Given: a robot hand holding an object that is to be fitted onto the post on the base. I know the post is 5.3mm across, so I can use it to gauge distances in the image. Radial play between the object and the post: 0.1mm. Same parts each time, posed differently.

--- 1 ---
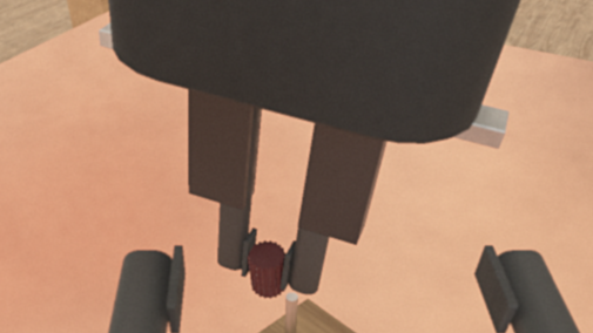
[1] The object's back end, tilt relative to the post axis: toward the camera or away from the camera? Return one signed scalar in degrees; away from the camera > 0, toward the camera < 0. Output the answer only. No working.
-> -9

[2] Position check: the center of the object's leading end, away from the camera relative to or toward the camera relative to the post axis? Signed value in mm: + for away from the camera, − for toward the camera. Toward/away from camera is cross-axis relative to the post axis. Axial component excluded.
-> +3.4

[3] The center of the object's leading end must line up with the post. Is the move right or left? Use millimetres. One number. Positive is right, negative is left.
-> +9.8

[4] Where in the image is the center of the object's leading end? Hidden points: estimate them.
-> [268, 284]

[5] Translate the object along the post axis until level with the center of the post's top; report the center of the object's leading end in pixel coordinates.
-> [268, 290]

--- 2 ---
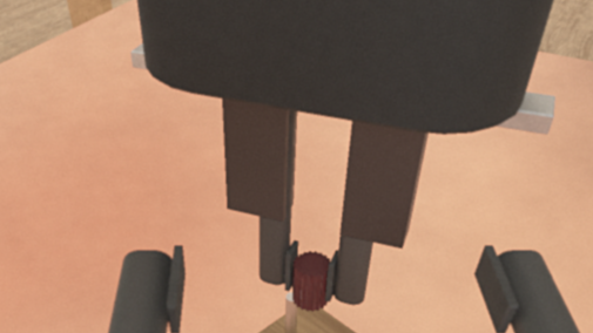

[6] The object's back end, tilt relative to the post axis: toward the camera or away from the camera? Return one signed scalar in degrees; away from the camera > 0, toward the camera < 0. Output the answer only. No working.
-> 0

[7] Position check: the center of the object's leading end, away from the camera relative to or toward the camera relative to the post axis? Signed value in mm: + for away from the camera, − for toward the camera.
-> -3.4

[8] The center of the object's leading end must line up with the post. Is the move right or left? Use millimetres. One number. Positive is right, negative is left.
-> -7.7

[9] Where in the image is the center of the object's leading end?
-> [310, 298]

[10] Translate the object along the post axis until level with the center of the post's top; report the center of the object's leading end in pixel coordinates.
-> [310, 303]

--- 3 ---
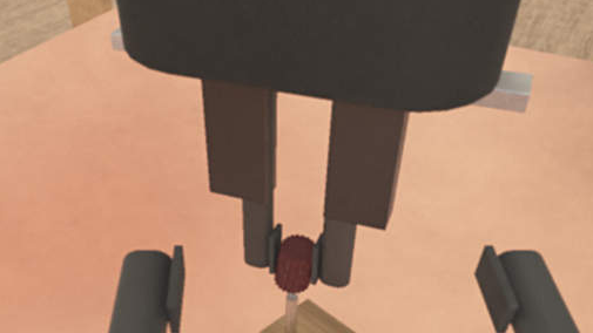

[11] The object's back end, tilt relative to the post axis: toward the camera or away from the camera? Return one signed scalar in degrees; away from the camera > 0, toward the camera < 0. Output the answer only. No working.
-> -4

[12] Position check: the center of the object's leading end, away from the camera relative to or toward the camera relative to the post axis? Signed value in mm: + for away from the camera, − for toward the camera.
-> +1.5

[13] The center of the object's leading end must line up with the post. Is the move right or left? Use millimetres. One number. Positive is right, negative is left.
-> +0.3

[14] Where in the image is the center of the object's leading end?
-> [291, 280]

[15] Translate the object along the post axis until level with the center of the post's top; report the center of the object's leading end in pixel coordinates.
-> [291, 294]

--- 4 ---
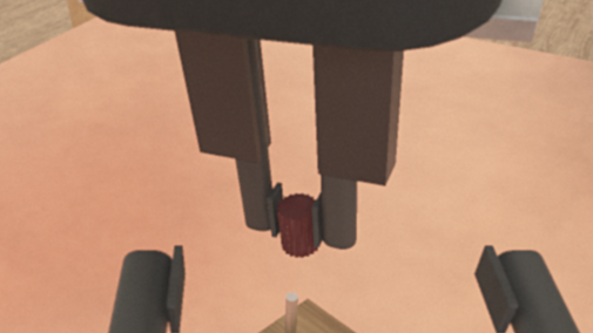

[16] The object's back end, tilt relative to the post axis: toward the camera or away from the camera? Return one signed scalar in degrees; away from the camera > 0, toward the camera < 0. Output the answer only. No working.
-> -5

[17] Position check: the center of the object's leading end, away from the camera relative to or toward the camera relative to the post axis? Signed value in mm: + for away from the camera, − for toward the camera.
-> -1.5

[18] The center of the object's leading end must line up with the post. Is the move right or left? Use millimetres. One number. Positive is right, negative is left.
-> -2.6

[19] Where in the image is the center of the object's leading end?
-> [300, 244]

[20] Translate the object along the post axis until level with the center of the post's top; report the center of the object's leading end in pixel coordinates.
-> [298, 299]
